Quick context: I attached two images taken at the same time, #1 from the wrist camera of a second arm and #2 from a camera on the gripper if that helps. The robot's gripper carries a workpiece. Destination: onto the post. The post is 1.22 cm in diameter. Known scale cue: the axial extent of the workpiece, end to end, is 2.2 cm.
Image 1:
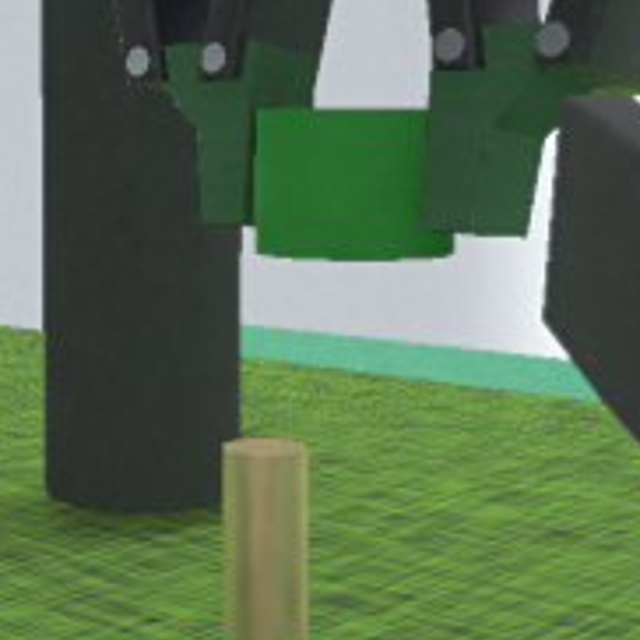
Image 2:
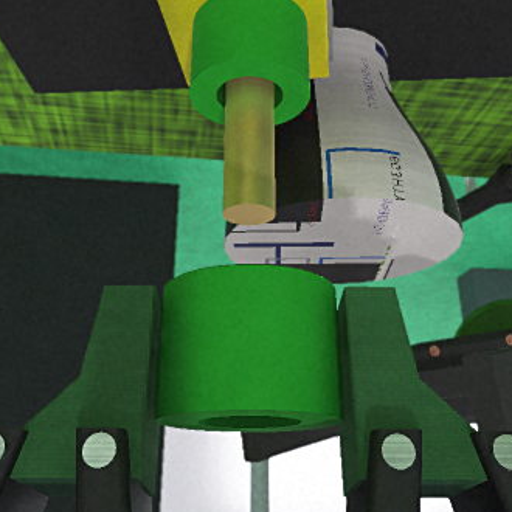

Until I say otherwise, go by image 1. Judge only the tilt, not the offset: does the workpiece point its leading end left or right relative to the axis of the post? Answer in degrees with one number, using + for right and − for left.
0
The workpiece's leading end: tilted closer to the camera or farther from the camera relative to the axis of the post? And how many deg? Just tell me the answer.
0°
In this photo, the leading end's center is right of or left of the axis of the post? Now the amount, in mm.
Right, 13 mm
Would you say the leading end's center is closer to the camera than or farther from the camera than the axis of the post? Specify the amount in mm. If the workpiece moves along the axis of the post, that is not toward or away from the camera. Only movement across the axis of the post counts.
Farther, 21 mm
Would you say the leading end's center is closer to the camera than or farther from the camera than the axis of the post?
Farther
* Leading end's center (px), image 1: (354, 253)
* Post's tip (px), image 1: (265, 446)
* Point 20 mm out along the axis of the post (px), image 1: (264, 306)
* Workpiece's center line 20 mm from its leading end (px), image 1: (355, 122)
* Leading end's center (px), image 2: (249, 292)
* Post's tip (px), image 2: (249, 214)
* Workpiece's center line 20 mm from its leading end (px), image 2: (249, 410)
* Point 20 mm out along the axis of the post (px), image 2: (248, 299)
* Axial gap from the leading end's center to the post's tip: 26 mm
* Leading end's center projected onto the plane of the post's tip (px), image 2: (250, 163)
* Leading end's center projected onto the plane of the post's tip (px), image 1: (353, 420)
